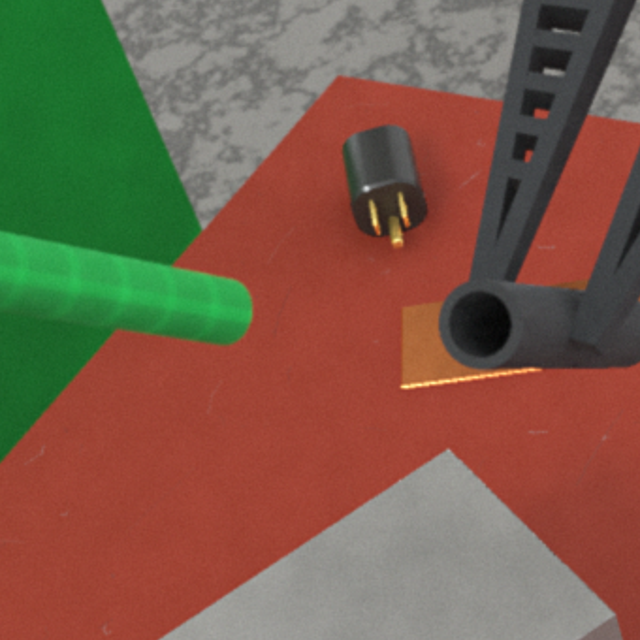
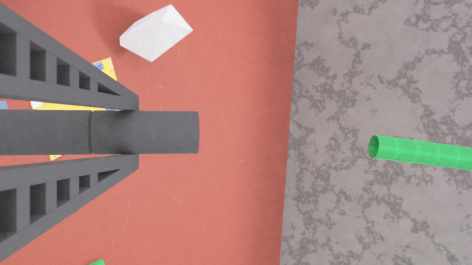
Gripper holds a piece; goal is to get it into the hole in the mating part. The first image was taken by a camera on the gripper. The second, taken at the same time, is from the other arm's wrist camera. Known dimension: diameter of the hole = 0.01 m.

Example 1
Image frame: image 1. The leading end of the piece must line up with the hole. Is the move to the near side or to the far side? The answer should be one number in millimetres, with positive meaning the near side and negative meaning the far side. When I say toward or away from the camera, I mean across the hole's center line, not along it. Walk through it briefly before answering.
Image 1: tip at (226, 312), hole at (479, 324)
Image 2: tip at (373, 146), hole at (197, 132)
Let g be the gap along the axis, d the offset away from image 1's camera, and s the offset downward in image 1
s ≈ 0.0 mm
In image 1 it looks 29.3 mm out along the axis: 0.41 g + 0.91 d = 29.3
In image 2 it looks 60.5 mm out along the axis: 1.0 g - 0.02 d - 0.09 s = 60.5
Solving: g = 60.6 mm, d = 4.9 mm
Answer: 4.9

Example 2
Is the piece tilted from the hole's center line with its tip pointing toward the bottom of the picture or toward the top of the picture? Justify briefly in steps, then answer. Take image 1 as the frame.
Tip at (226, 312)
30 mm back along its center line: (44, 279)
If it were straight, that would be at (65, 304)
The difference has a component of 24.1 px toward the top of the picture
At about 9.65 px/mm, that's 24.1 / 9.65 = 2.5 mm
Its rear end leans asin(2.5 / 30) = 5° that way, so its tip points toward the bottom of the picture
Answer: Down

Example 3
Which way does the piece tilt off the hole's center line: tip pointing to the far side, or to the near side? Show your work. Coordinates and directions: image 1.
If it were straight, the piece would be seen about 33° from end-on
It's seen about 40° from end-on
Its rear end leans 40 - 33 = 7° to the far side, so its tip points to the near side
Answer: Near side

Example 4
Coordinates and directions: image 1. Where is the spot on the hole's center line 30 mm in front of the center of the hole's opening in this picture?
(385, 319)

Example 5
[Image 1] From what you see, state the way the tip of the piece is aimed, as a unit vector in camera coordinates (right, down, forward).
[0.69, 0.17, 0.70]

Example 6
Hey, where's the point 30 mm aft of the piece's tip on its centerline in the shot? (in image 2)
(453, 156)

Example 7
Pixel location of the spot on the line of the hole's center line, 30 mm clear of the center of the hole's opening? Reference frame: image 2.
(288, 132)

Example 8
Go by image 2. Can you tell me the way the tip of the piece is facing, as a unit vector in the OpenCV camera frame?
[-0.98, -0.12, -0.13]

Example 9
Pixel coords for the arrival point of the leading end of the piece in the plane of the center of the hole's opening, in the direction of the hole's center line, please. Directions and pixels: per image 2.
(197, 147)

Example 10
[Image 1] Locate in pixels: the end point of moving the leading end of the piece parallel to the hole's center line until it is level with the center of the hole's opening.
(448, 323)
